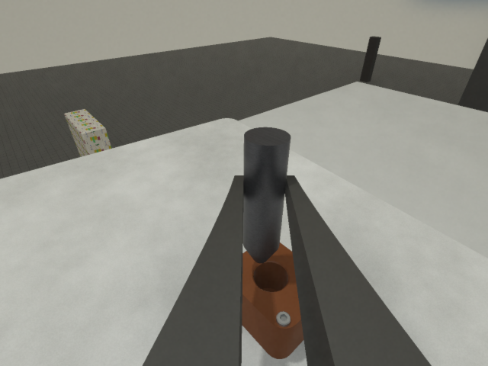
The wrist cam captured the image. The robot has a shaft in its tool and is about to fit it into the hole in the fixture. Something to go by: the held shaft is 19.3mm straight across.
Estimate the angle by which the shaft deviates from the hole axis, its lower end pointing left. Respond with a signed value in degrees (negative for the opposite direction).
0
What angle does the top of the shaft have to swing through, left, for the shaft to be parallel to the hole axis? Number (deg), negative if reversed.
0
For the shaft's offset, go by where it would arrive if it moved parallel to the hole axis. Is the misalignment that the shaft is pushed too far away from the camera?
Yes
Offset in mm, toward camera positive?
-3.5 mm
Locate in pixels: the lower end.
[260, 257]
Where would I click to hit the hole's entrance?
[270, 275]
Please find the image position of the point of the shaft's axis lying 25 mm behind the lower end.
[262, 222]
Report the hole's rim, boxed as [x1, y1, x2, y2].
[253, 261, 288, 291]
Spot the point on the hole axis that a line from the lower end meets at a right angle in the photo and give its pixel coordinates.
[271, 264]
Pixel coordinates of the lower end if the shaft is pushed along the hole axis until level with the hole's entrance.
[259, 269]
